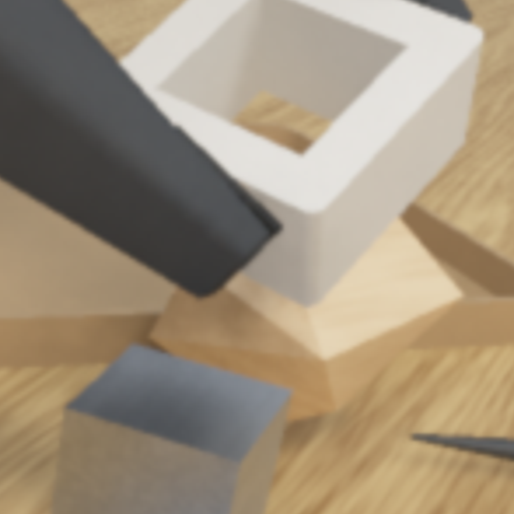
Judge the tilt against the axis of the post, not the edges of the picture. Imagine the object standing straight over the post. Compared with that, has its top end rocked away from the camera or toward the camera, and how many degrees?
Toward the camera, 31 degrees.

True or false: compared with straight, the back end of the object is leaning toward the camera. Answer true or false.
true

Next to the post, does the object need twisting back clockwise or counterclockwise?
counterclockwise

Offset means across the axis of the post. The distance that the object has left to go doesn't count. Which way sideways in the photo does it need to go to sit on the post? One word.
left

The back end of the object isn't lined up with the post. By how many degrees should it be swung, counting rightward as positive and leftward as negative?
+8°

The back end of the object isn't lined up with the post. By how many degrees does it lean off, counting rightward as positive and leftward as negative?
-8°

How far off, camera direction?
38 mm too far from the camera.
